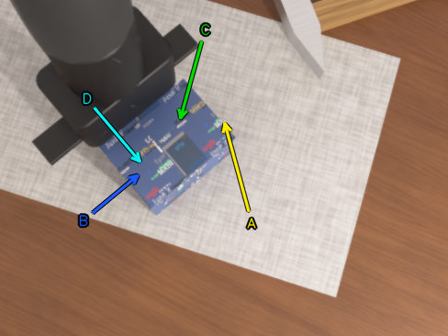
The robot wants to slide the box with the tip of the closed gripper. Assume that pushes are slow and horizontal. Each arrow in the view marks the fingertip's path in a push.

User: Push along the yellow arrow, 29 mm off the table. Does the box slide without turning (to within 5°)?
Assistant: No
